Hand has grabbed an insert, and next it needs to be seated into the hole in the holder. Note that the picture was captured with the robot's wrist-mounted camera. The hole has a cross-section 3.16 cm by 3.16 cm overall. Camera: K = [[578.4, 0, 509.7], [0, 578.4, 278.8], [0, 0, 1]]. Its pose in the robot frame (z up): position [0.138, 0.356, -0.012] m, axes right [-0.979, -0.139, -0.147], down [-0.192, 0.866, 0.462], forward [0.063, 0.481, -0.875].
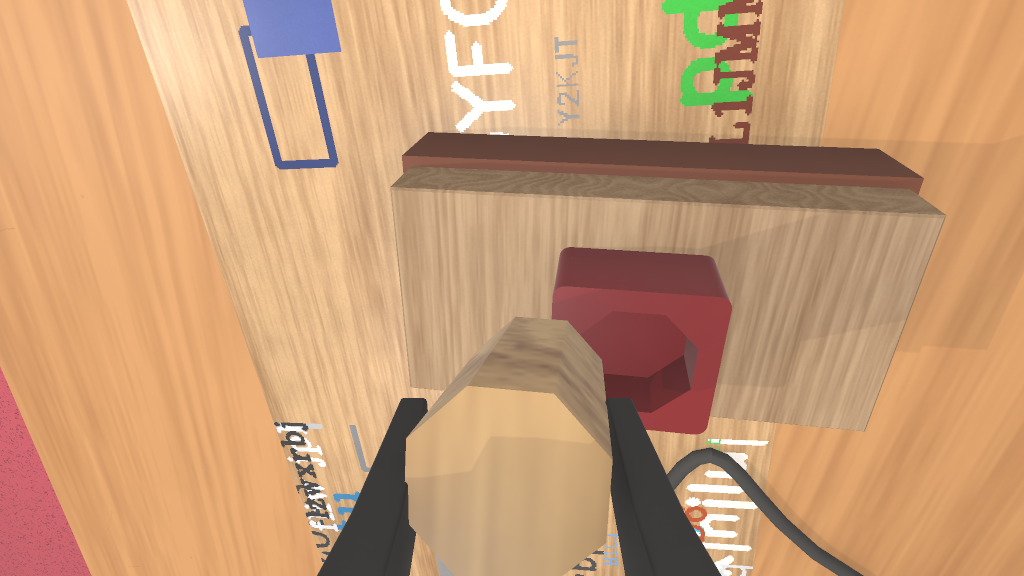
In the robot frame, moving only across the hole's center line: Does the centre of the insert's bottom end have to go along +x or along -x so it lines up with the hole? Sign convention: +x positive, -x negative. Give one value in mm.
-24.1
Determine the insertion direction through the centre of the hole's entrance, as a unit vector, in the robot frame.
[0.00, 0.00, -1.00]
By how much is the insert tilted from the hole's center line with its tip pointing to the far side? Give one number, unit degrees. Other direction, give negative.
21
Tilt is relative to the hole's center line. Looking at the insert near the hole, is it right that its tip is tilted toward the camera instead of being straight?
No
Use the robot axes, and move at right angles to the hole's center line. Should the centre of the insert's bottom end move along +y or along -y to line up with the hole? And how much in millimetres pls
-y, 2.5 mm
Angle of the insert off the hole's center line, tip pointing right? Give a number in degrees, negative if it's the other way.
-1
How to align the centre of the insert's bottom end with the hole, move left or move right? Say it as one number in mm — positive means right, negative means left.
24.2
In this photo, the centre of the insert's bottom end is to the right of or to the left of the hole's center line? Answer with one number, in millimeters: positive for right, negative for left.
-24.2
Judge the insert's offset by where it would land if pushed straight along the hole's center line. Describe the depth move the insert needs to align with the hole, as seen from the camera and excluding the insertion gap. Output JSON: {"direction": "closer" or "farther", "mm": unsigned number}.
{"direction": "farther", "mm": 1.4}
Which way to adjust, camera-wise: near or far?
Far.
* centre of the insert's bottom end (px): x=537, y=379
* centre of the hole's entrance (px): x=632, y=364
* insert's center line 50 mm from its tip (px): x=512, y=463
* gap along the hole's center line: 11.4 mm
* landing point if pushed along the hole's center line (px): x=542, y=353
